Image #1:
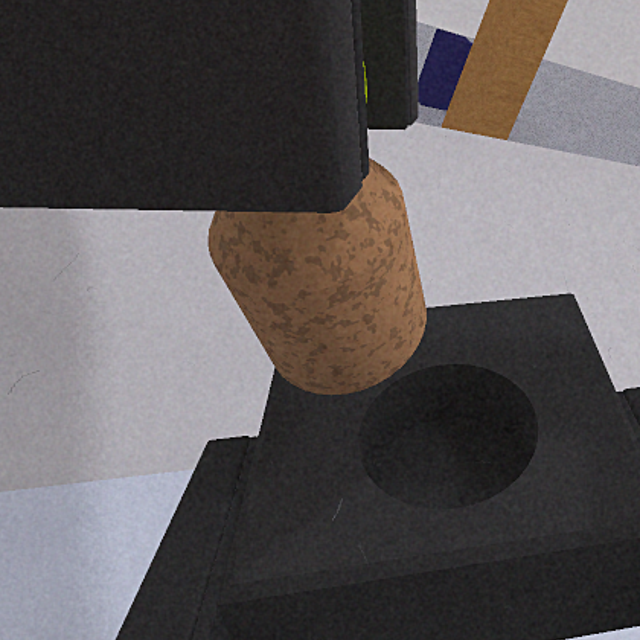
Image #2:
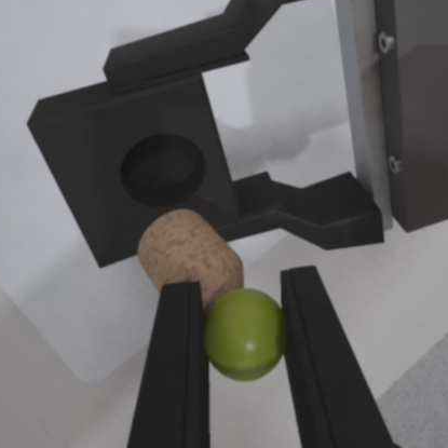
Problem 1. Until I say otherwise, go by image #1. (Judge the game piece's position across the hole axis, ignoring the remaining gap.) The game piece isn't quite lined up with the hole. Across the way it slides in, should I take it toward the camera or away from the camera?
toward
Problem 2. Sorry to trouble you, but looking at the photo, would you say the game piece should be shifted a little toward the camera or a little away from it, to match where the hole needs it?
toward
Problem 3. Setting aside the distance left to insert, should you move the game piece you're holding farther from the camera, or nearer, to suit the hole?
Nearer
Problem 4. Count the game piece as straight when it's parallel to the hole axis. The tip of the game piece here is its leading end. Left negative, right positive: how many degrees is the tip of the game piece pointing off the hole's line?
5°
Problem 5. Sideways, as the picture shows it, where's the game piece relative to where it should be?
Too far left
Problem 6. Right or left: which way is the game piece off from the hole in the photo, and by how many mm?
Left, 9.0 mm
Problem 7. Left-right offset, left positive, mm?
9.0 mm
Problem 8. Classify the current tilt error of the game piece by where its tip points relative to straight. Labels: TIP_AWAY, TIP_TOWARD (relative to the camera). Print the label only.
TIP_AWAY
